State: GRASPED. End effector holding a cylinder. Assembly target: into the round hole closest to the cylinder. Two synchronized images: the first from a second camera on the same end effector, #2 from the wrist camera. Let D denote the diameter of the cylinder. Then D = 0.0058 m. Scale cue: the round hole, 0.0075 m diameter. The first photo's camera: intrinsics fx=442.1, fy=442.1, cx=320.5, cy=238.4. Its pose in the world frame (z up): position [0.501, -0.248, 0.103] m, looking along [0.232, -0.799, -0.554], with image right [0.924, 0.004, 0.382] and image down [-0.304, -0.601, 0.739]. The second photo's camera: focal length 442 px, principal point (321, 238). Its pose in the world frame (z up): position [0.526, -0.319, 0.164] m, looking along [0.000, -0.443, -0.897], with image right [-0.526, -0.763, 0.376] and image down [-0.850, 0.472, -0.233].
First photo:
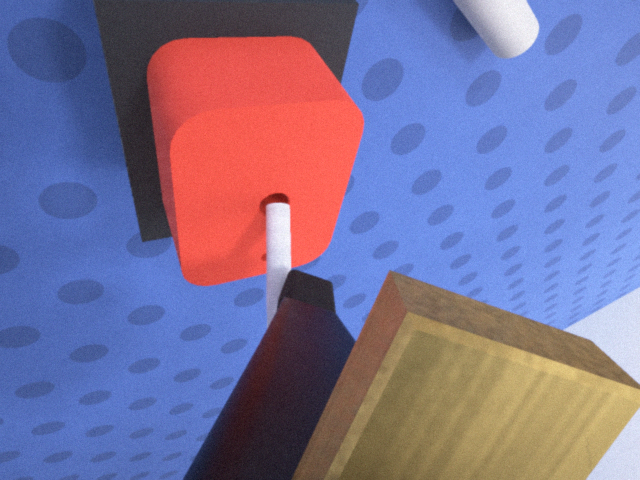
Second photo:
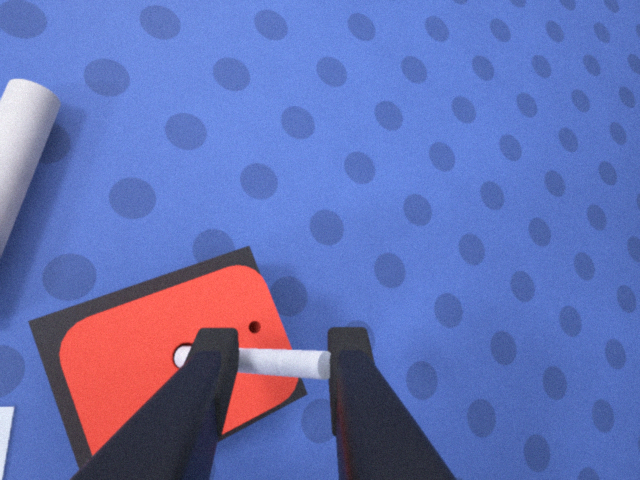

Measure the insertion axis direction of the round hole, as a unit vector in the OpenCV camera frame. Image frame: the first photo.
[-0.38, -0.74, 0.55]
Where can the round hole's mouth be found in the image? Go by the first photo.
(274, 205)
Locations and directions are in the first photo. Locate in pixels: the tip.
(277, 206)
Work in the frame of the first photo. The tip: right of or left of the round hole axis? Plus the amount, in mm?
Right, 0.6 mm
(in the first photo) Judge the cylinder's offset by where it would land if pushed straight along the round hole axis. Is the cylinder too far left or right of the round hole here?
right
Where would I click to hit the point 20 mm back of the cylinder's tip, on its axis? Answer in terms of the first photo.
(279, 288)
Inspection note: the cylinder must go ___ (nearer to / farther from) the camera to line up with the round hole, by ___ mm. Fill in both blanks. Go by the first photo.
Farther from, 0.9 mm
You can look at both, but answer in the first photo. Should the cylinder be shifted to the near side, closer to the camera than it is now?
No
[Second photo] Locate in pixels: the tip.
(183, 357)
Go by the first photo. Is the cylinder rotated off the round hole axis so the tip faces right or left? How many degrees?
Right, 23 deg
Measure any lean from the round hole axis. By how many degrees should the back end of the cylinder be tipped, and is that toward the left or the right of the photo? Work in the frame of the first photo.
23°, toward the right.
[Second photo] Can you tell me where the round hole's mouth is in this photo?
(187, 356)
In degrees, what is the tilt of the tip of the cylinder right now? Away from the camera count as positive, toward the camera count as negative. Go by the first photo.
-21°
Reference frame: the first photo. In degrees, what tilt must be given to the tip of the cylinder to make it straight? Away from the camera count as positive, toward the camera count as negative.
+21°
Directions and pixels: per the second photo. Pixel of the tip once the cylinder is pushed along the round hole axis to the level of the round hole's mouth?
(183, 357)
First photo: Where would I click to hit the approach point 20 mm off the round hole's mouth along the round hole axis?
(303, 267)
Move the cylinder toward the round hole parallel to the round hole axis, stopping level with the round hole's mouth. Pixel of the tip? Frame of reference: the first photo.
(275, 201)
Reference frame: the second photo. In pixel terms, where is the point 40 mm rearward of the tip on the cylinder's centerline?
(295, 363)
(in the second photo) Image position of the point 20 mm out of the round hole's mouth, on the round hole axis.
(195, 356)
